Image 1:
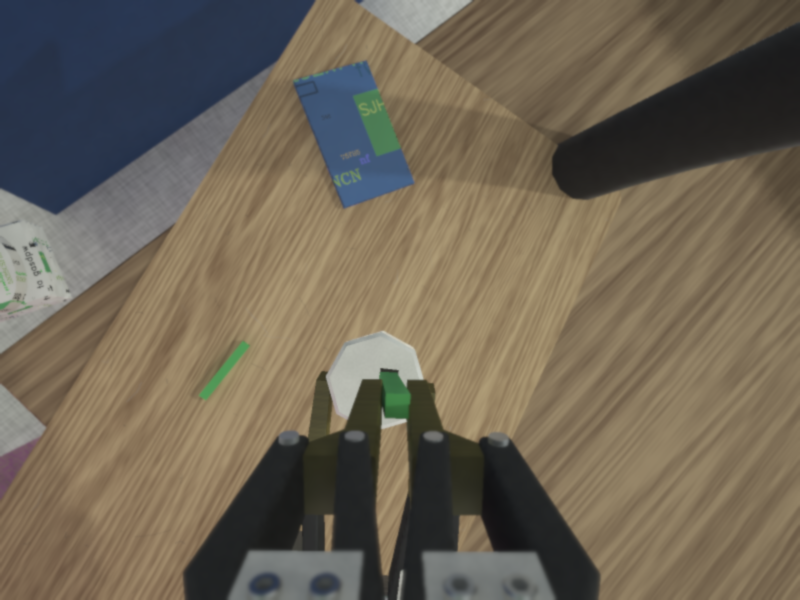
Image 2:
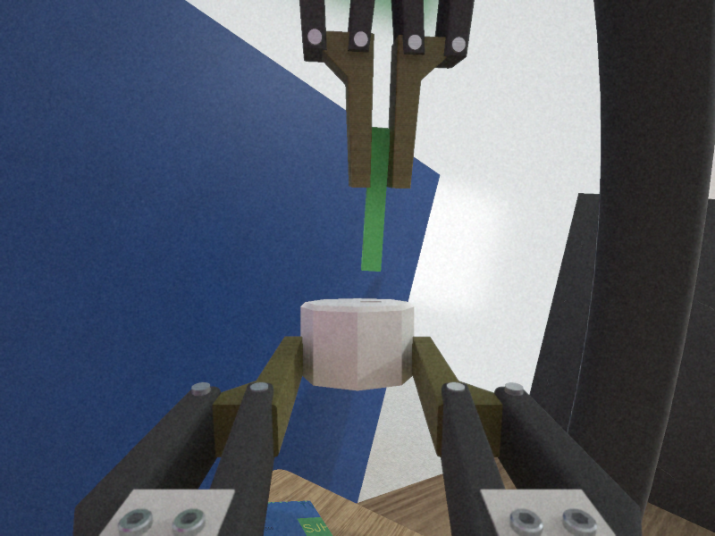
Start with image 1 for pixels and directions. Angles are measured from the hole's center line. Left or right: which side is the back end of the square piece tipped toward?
Right
